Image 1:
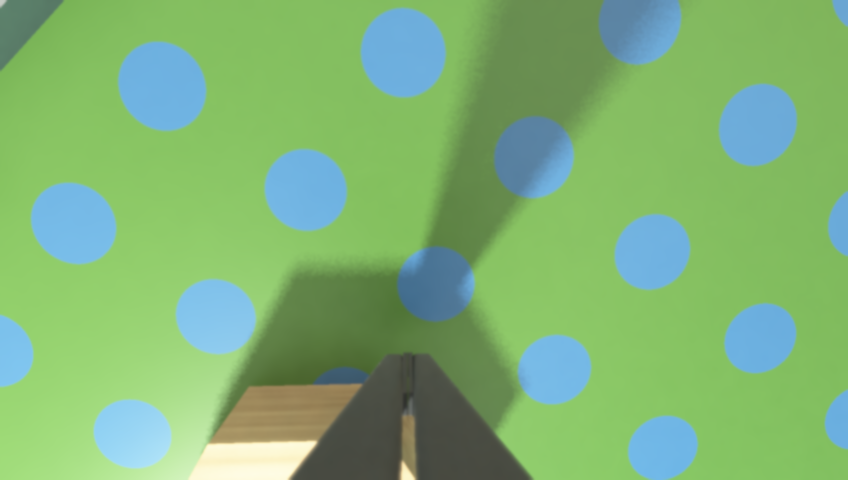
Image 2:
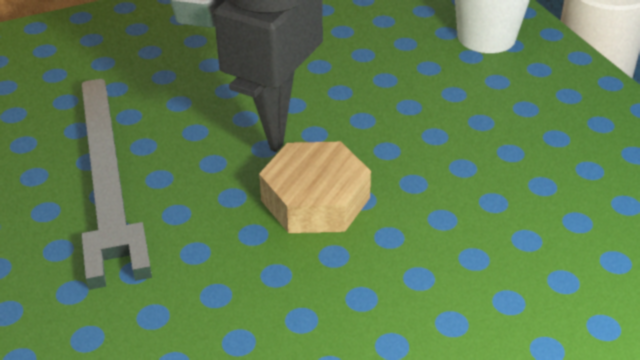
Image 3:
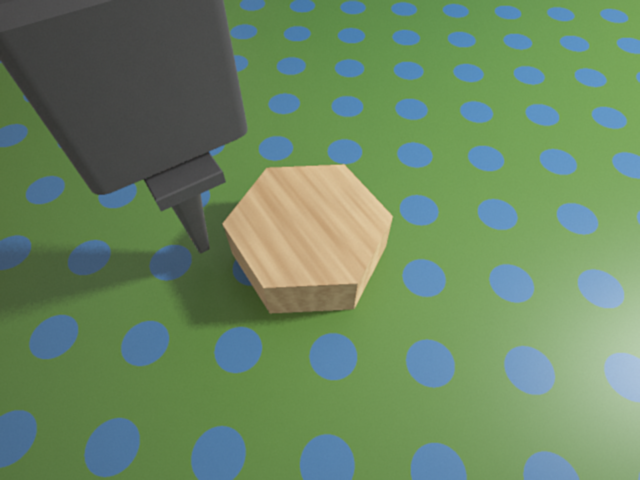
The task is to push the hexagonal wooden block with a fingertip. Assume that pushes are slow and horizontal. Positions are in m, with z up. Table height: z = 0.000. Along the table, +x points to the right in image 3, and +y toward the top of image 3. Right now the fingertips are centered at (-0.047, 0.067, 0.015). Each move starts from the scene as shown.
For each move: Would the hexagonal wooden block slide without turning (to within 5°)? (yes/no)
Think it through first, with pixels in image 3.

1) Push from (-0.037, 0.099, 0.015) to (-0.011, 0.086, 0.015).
Center of mass: (308, 235)
Path: (225, 199) to (267, 216)
Looking along the push, its line passes 0.001 m left of the center of mass.
That leaves almost no lever to turn it.
Answer: yes

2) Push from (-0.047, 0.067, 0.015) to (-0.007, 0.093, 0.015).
Center of mass: (308, 235)
Path: (200, 244) to (276, 207)
Looking along the push, its line passes 0.028 m left of the center of mass.
Pushing on the left turns it clockwise.
Answer: no

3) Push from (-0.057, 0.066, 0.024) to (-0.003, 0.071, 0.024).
Center of mass: (308, 235)
Path: (177, 237) to (278, 229)
Looking along the push, its line passes 0.001 m right of the center of mass.
That leaves almost no lever to turn it.
Answer: yes

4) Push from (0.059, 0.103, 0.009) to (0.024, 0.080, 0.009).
Center of mass: (308, 235)
Path: (386, 200) to (328, 231)
The line of the push goes through the center of mass.
That leaves almost no lever to turn it.
Answer: yes

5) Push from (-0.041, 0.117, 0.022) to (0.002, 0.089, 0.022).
Center of mass: (308, 235)
Path: (220, 169) to (290, 205)
Looking along the push, its line passes 0.008 m left of the center of mass.
Pushing on the left turns it clockwise.
Answer: no

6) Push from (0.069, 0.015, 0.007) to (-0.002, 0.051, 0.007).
Center of mass: (308, 235)
Path: (422, 341) to (282, 277)
Looking along the push, its line passes 0.026 m left of the center of mass.
Pushing on the left turns it clockwise.
Answer: no

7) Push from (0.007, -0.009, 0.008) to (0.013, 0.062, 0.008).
Center of mass: (308, 235)
Path: (293, 390) to (310, 258)
Looking along the push, its line passes 0.002 m right of the center of mass.
That leaves almost no lever to turn it.
Answer: yes

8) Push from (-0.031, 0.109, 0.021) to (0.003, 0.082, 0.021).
Center of mass: (308, 235)
Path: (236, 180) to (291, 215)
Looking along the push, its line passes 0.001 m left of the center of mass.
That leaves almost no lever to turn it.
Answer: yes
